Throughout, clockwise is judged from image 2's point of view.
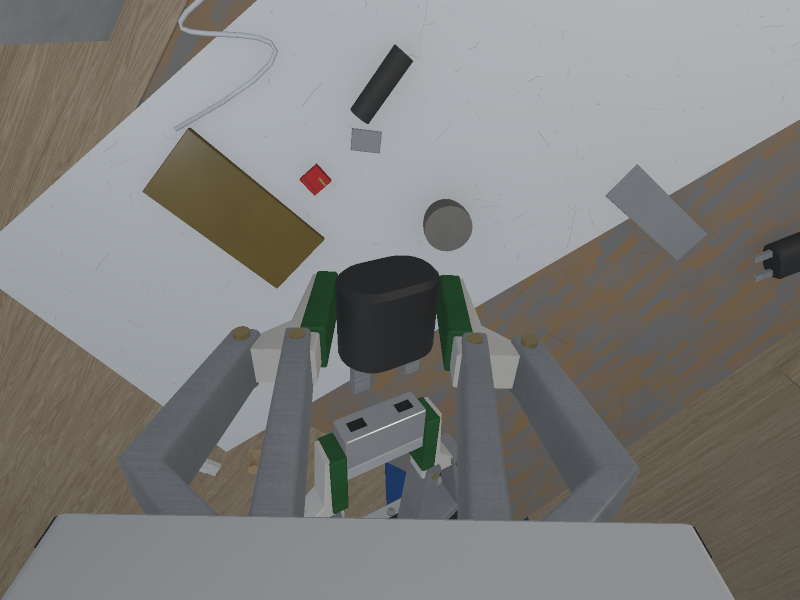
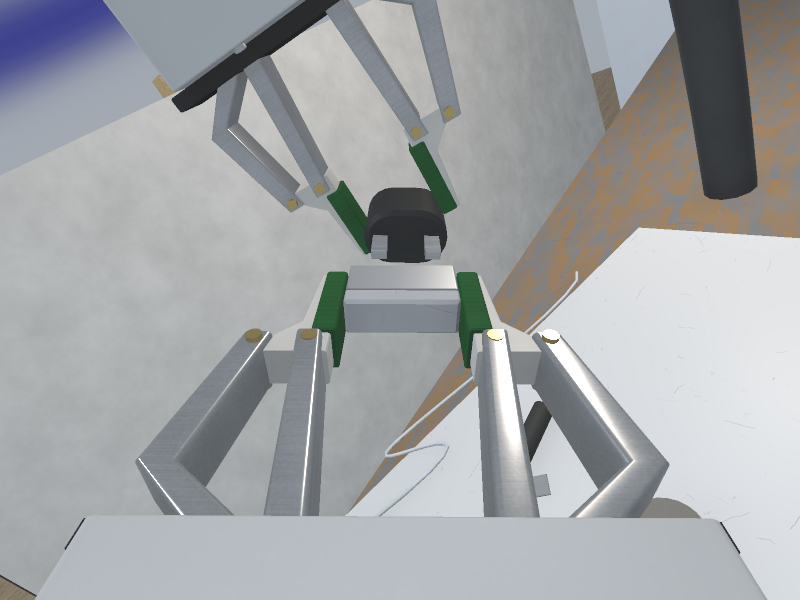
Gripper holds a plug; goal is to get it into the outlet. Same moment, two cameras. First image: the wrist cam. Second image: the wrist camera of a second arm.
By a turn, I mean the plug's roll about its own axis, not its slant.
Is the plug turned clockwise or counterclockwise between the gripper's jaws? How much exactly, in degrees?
clockwise, 30.1°
